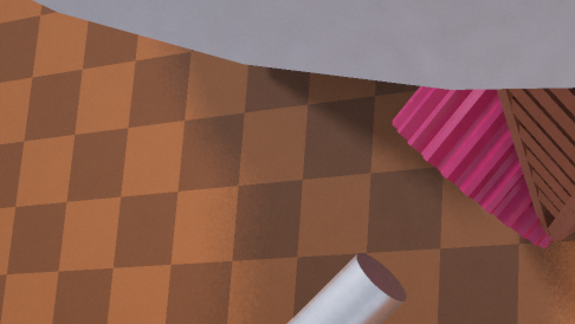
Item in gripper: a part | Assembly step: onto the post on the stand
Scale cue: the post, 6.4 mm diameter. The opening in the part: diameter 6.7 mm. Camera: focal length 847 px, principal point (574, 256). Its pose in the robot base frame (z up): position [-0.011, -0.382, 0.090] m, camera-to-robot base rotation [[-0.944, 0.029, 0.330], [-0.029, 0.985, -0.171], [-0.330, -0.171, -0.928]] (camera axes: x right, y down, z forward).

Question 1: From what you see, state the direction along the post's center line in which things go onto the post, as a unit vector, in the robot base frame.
[0.74, 0.67, 0.00]
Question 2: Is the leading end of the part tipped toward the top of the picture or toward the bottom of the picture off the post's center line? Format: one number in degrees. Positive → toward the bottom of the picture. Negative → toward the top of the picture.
6
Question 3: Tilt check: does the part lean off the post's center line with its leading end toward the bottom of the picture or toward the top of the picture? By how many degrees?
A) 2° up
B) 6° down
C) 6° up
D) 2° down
B
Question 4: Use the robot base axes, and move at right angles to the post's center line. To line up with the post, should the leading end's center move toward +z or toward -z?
+z
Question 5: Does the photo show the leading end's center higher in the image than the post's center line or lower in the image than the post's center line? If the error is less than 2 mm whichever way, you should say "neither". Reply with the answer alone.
neither
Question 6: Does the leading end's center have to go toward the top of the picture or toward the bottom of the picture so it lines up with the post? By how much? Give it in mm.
Down, 0.3 mm
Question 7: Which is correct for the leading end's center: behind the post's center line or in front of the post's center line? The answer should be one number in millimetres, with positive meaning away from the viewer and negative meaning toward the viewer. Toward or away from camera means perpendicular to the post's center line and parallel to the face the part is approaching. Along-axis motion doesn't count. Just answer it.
12.7
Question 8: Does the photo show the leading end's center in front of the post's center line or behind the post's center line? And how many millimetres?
Behind, 12.7 mm
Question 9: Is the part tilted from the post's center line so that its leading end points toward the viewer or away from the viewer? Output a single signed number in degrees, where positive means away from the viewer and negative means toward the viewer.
-3
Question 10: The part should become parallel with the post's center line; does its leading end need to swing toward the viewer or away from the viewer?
Away
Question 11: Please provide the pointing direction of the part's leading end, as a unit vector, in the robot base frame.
[0.66, 0.75, 0.00]
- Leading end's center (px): (471, 185)
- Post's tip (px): (381, 277)
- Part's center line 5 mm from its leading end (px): (500, 149)
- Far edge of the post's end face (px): (388, 270)
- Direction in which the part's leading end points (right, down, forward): [-0.65, 0.76, 0.08]
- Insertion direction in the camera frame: [-0.72, 0.68, 0.13]
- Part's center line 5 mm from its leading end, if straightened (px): (503, 153)
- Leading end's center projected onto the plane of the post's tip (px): (404, 250)
